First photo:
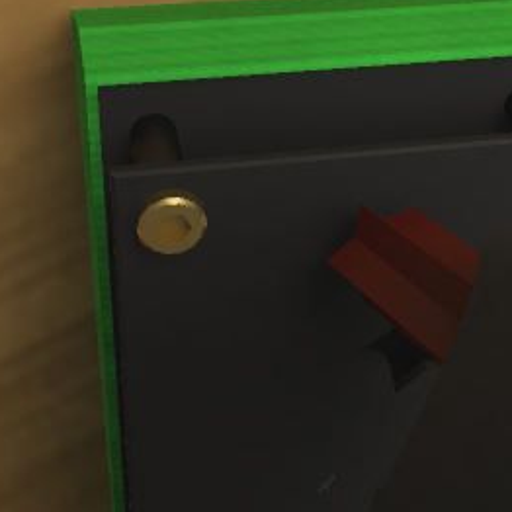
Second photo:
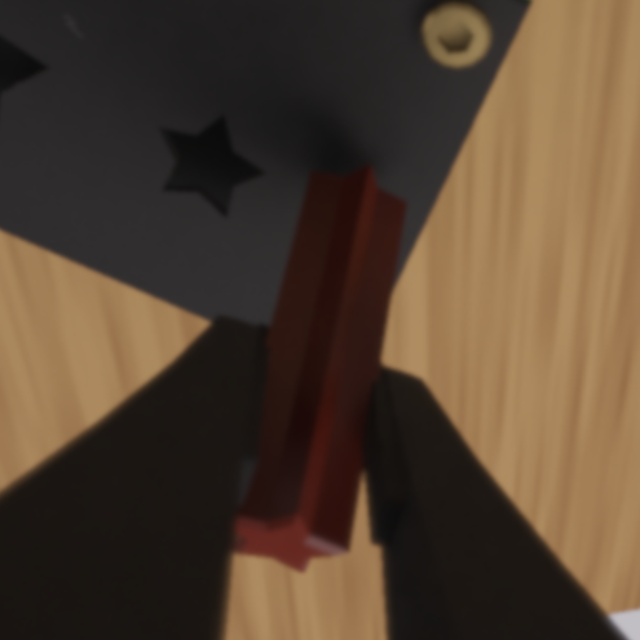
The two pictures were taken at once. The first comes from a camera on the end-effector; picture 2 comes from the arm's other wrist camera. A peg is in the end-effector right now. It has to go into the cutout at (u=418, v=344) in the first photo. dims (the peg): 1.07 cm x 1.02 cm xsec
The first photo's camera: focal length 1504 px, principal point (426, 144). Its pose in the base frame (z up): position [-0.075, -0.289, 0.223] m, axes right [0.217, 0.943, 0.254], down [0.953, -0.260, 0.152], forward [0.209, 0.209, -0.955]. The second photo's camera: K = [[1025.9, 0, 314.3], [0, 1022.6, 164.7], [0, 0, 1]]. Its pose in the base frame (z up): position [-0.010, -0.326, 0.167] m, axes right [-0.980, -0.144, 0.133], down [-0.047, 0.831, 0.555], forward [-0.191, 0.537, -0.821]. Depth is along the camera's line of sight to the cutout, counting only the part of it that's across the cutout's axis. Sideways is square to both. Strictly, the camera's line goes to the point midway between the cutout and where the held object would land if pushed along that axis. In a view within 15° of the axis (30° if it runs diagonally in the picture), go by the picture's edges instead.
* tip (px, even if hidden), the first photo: (373, 245)
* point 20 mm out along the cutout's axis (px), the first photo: (468, 470)
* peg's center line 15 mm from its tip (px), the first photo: (454, 309)
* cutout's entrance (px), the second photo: (207, 165)
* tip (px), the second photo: (355, 193)
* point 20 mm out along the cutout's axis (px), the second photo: (140, 256)
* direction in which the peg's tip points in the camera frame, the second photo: [0.18, -0.70, 0.69]
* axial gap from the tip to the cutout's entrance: 4 mm
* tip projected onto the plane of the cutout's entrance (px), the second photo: (362, 177)
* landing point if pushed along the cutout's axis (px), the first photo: (365, 223)
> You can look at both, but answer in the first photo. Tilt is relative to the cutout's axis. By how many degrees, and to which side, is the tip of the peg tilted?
19° to the left
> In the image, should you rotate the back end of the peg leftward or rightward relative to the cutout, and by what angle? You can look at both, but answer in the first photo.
Leftward, 19°
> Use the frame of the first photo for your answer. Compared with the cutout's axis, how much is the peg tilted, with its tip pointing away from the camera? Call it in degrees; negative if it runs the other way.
2
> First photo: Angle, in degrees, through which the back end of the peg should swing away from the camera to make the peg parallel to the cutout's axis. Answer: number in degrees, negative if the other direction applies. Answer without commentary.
2
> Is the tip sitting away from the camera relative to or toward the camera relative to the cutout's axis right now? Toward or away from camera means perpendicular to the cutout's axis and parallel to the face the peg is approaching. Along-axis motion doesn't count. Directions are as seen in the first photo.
toward
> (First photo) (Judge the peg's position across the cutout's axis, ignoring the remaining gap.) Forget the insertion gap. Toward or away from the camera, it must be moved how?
Away from the camera
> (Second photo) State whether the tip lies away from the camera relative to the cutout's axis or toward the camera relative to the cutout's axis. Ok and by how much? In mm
toward, 9 mm
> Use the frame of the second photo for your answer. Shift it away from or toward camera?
Away
